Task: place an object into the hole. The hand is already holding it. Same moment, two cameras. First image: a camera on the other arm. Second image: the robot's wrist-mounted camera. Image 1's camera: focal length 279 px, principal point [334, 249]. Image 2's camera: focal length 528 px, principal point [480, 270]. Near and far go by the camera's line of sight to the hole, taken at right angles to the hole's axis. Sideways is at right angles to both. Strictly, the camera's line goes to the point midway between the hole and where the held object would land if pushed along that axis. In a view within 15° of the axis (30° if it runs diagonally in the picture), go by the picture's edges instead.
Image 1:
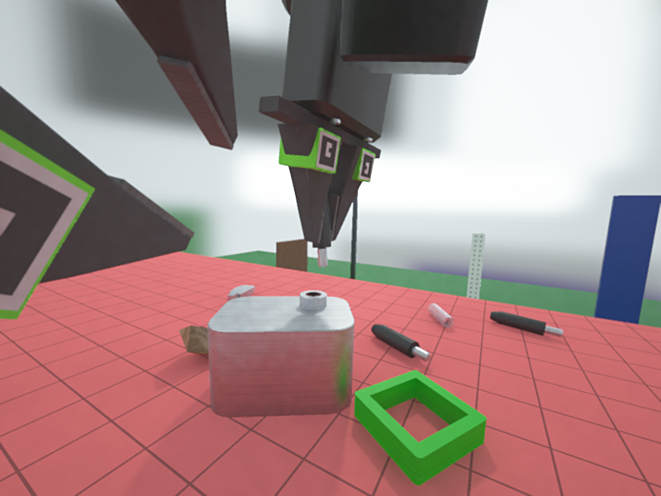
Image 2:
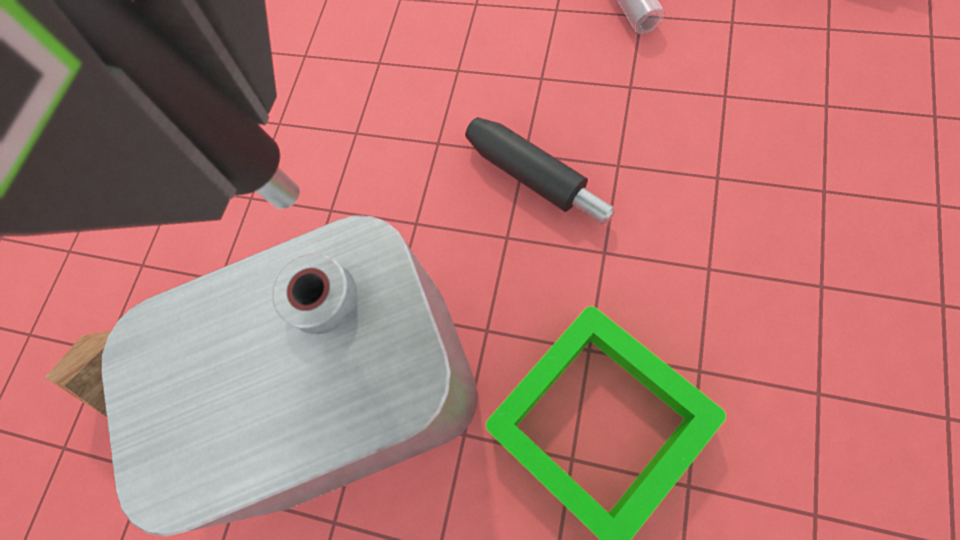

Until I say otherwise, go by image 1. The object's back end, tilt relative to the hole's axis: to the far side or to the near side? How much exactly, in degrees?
2 degrees to the far side

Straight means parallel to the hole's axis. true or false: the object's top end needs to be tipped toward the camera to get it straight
true

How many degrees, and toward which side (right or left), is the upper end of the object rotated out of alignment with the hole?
4° to the left

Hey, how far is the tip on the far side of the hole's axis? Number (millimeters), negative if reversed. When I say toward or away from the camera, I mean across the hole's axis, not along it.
+12

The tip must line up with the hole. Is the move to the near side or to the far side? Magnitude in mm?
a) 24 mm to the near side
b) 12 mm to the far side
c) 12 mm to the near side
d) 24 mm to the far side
c
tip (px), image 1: [323, 266]
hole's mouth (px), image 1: [313, 294]
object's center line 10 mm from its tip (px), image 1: [322, 248]
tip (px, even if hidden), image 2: [287, 196]
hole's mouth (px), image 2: [308, 289]
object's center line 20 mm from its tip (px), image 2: [208, 129]
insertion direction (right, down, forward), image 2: [0.13, 0.32, 0.94]
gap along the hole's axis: 13 mm
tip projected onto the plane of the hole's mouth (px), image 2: [318, 226]
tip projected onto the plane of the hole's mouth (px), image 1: [322, 288]
